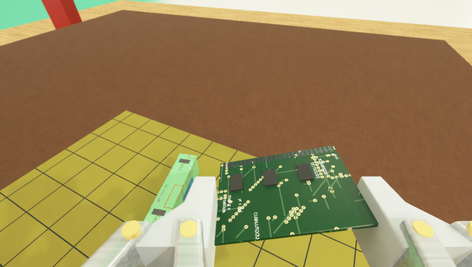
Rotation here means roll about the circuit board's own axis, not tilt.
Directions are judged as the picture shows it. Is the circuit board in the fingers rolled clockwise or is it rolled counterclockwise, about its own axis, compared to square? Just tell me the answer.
counterclockwise
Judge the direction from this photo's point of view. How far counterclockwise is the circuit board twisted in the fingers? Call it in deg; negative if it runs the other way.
12
